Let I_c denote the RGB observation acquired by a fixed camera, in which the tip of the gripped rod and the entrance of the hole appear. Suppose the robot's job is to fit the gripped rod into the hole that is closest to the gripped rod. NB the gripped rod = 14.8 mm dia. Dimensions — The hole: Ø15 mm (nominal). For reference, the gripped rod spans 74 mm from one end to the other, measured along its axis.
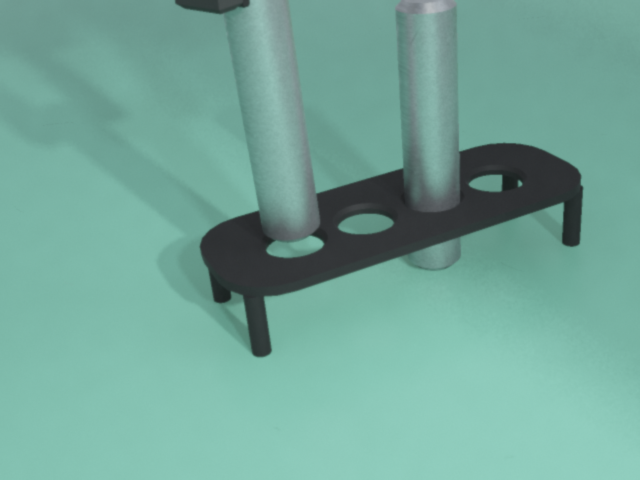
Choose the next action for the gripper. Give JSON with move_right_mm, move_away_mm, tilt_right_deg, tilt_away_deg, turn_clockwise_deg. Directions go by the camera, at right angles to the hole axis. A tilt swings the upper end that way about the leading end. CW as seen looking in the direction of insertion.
{"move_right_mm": 0.2, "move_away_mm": -1.9, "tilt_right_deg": 2, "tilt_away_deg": 3, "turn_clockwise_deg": 0}
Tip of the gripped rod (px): (292, 231)
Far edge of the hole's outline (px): (292, 226)
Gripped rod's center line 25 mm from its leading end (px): (278, 143)
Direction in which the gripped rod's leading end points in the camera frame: [0.12, 0.84, 0.53]
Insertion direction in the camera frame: [0.09, 0.87, 0.48]
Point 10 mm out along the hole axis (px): (289, 205)
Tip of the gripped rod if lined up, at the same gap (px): (293, 234)
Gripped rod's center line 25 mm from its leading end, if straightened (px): (281, 140)
